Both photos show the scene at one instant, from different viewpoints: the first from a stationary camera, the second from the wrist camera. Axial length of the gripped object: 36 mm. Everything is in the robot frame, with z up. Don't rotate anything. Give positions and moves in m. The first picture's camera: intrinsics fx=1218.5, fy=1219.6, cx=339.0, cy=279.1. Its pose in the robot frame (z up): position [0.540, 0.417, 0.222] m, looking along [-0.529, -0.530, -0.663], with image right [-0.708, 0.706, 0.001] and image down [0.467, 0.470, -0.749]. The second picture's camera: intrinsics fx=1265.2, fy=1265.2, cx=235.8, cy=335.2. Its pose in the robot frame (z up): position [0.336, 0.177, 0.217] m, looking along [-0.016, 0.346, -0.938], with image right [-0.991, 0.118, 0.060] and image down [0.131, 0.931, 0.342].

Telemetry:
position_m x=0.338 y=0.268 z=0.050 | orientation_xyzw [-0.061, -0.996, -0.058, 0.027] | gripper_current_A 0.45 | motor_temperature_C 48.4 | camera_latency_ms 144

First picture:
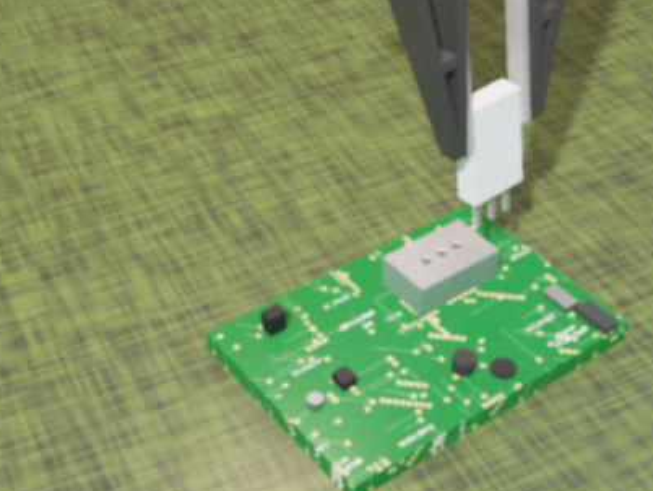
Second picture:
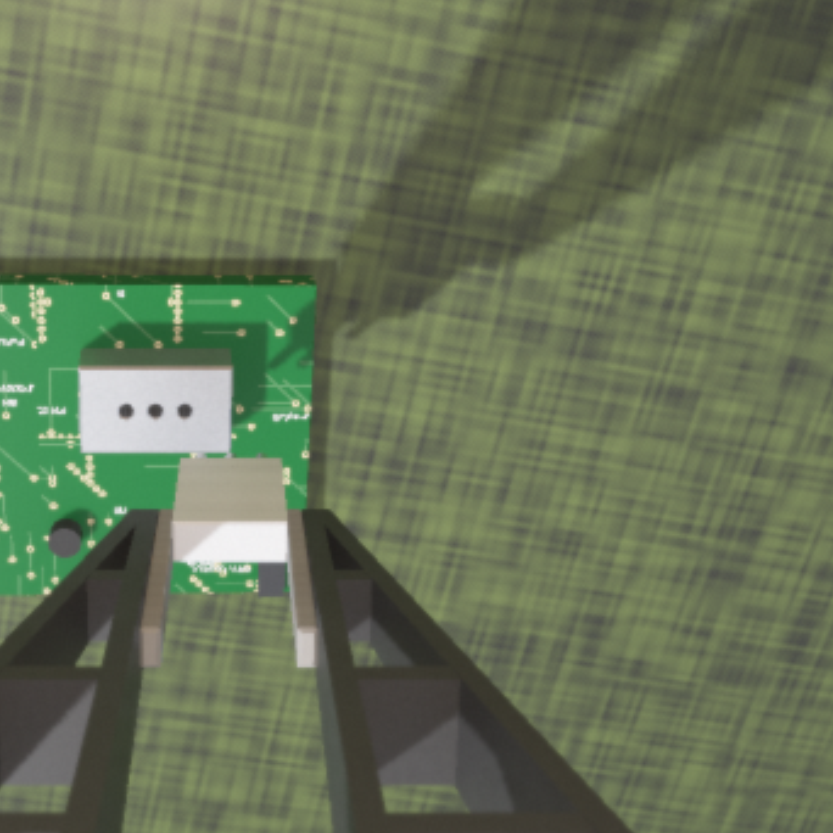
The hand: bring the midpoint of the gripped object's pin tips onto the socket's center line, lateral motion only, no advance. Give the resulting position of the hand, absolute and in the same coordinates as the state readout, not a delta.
x=0.350 y=0.262 z=0.050

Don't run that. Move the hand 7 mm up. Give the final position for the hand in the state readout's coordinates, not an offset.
x=0.338 y=0.268 z=0.057

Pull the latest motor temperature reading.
48.4 C
